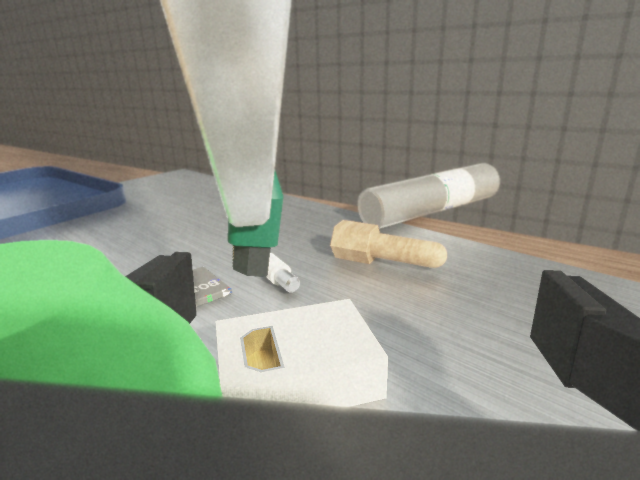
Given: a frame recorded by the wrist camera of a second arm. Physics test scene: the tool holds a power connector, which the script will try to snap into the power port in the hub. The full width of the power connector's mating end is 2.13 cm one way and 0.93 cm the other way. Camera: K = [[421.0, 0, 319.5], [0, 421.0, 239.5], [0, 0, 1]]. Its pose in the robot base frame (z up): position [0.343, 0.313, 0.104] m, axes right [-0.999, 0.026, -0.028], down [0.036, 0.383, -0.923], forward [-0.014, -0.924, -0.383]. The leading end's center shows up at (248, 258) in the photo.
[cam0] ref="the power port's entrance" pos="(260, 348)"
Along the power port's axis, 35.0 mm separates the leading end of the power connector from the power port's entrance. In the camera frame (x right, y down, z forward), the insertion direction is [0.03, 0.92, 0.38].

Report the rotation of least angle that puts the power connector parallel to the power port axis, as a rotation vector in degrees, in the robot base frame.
[2, 10, 0]

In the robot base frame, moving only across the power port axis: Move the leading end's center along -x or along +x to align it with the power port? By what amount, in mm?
0.1 mm -x

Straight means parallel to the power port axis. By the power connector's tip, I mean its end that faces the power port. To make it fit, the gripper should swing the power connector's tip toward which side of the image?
Right

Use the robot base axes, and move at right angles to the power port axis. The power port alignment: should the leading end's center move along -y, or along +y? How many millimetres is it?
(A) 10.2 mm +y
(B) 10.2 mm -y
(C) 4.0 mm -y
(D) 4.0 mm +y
C

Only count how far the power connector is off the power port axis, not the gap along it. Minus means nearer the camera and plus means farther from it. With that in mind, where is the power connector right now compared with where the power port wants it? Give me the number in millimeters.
-3.9 mm
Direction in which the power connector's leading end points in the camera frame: [-0.15, 0.90, 0.40]

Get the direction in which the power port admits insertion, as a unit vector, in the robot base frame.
[0.00, 0.00, -1.00]

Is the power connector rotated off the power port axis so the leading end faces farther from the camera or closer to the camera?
Farther

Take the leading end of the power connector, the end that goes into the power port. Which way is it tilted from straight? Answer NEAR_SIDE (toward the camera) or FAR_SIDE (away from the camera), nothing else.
FAR_SIDE
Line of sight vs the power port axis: 54°
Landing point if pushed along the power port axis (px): (258, 355)
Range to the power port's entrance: 14.6 cm

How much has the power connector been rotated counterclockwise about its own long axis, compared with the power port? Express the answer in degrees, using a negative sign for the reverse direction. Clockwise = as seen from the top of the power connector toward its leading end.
-4

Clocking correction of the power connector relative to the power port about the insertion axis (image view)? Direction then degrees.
CCW 4 deg
